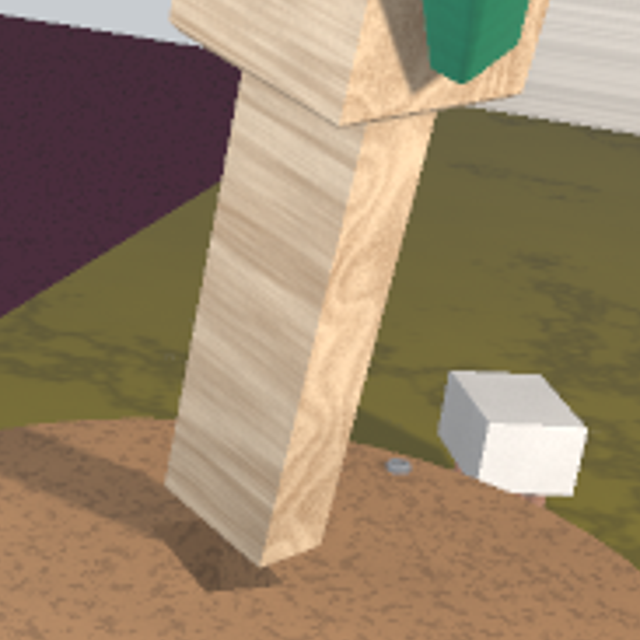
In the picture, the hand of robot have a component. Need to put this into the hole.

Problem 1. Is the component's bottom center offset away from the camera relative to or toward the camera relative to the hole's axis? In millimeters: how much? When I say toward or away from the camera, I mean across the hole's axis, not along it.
Away, 5 mm
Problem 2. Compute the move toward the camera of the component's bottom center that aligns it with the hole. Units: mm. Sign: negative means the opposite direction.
5
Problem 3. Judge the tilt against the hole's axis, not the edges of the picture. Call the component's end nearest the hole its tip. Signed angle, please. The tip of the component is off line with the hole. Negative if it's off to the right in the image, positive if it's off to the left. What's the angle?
5°
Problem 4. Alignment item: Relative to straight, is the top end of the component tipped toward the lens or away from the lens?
The top end is tipped 10° toward the lens.
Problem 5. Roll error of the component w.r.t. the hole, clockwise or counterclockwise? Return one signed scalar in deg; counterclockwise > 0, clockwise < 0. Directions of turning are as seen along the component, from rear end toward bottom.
18
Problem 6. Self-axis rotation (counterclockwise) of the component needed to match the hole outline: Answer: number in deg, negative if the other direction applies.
-18
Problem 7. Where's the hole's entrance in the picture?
(215, 553)
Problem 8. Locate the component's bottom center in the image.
(241, 515)
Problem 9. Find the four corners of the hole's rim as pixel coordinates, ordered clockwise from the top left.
(149, 524), (224, 518), (285, 585), (206, 592)
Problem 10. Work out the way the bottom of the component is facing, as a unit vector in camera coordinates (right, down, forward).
[-0.16, 0.76, 0.63]
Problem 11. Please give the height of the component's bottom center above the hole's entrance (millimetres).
5 mm
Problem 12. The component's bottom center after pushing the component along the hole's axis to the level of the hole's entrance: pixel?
(237, 543)
